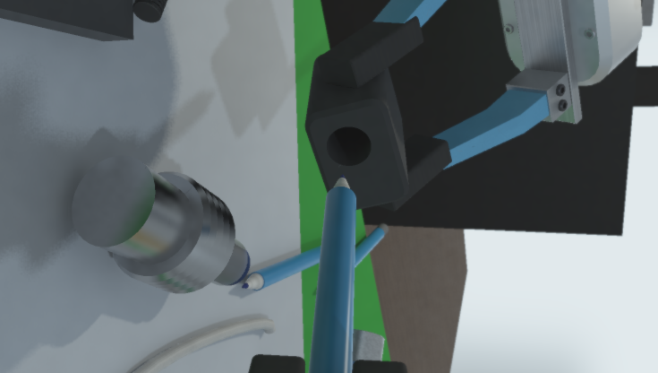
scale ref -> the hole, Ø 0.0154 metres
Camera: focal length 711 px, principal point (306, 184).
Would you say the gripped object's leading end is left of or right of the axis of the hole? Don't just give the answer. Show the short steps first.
Leading end at (342, 175), hole at (348, 146)
Gap along the axis ≈ 18.1 mm
Pushed straight in, it lands at (343, 148)
Its miss has a component of 5.1 px left
Scale that way ≈ 2.92 px/mm
Offset = 5.1 / 2.92 = 1.7 mm
Answer: Left
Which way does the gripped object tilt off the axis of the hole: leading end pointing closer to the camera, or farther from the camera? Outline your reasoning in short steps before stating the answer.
If it were straight, the gripped object would be seen about 32° from end-on
It's seen about 28° from end-on
Its back end leans 32 - 28 = 4° closer to the camera, so its leading end points farther from the camera
Answer: Farther
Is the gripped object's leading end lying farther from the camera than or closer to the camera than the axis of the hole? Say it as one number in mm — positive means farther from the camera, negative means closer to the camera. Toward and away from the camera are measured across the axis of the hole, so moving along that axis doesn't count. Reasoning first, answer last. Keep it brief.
Leading end at (342, 175), hole at (348, 146)
Gap along the axis ≈ 18.1 mm
Pushed straight in, it lands at (343, 148)
Its miss has a component of 1.7 px farther from the camera
Scale that way ≈ 2.55 px/mm
Offset = 1.7 / 2.55 = 0.7 mm
Answer: 0.7
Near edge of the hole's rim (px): (349, 126)
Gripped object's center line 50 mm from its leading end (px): (336, 266)
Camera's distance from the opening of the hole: 24.4 cm
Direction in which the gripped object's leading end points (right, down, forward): [0.07, -0.48, 0.87]
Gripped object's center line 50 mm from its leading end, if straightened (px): (338, 275)
